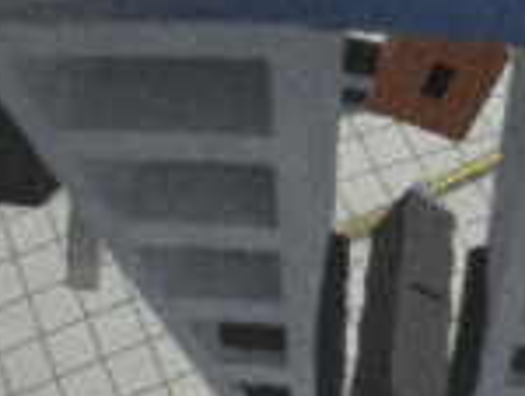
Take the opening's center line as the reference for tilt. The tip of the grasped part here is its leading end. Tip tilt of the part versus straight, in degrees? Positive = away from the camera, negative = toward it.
+5°
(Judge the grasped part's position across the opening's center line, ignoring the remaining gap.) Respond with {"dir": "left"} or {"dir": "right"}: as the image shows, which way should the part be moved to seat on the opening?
{"dir": "right"}
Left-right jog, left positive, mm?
-0.8 mm
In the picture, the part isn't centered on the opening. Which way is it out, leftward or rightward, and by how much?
Leftward, 0.8 mm
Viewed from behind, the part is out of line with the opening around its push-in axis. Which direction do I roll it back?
Counterclockwise
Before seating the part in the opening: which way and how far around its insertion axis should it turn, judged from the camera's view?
counterclockwise 13°
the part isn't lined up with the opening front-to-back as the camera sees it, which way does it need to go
forward, toward the camera
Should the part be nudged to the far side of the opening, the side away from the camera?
No
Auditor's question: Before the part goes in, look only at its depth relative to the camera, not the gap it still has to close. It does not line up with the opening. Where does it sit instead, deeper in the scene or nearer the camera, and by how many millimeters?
Deeper in the scene, 3.5 mm
